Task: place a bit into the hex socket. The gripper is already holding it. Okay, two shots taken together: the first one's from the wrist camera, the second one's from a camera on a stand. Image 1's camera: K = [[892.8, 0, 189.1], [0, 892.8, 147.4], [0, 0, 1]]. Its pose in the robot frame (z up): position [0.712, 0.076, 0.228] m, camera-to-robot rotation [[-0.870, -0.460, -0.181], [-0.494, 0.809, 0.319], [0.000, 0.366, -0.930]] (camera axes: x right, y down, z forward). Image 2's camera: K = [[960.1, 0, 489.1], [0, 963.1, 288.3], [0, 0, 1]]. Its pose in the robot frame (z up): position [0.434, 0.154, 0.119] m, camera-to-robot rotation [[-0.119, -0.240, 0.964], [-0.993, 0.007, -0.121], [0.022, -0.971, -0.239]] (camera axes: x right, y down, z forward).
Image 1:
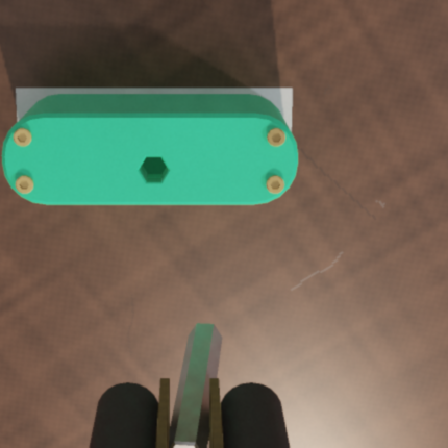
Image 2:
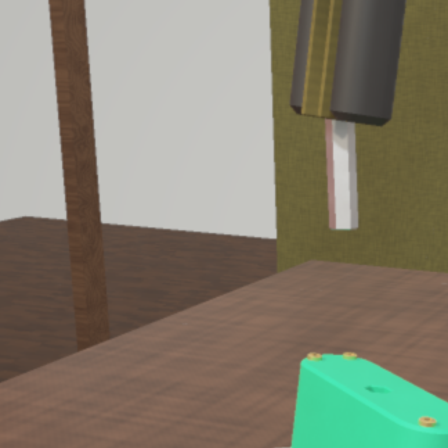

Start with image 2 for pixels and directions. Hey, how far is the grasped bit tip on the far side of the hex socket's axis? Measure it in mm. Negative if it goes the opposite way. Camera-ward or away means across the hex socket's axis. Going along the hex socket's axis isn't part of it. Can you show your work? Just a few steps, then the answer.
Image 2: tip at [343, 229], hex socket at [378, 389]
Image 1: tip at [205, 335], hex socket at [153, 169]
Let g be the gap along the axis, d the offset away from image 2's camera, and s the offset to the right in image 2
s ≈ -13.4 mm
In image 2 it looks 36.2 mm out along the axis: 0.96 g + 0.26 d + 0.01 s = 36.2
In image 1 it looks 15.3 mm across the axis (right is positive): -0.93 d + 0.37 s = 15.3
Solving: g = 43.7 mm, d = -21.8 mm
So: -21.8
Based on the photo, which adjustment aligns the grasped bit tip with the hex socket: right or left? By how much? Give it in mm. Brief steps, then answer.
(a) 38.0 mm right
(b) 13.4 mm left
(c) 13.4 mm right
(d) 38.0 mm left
Tip at [343, 229], hex socket at [378, 389]
Gap along the axis ≈ 43.6 mm
Pushed straight in, it lands at [322, 407]
Its miss has a component of 53.1 px left
Scale that way ≈ 3.95 px/mm
Offset = 53.1 / 3.95 = 13.4 mm
So: c
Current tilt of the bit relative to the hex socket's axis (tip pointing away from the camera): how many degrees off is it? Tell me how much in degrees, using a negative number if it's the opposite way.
-2
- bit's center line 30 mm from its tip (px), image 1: [189, 431]
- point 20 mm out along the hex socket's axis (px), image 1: [150, 192]
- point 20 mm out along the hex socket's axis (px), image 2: [387, 316]
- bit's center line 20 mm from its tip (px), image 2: [340, 143]
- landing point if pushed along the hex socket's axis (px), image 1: [202, 259]
